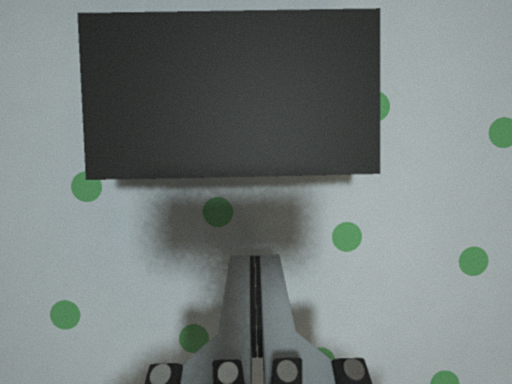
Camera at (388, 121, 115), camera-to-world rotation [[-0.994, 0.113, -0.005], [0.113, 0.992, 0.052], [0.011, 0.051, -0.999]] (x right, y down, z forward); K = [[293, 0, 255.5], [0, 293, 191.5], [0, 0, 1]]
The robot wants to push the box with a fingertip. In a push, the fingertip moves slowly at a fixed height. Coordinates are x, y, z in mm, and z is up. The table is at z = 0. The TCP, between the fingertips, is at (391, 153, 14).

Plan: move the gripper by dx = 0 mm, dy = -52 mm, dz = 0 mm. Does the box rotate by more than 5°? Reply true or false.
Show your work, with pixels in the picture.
The push goes from (255, 271) to (236, 123).
In the picture, it goes mostly up.
The center of mass is at (234, 104).
The push's line passes through the center of mass.
Pushing up, through the center of mass, slides it with almost no turn.
Answer: false
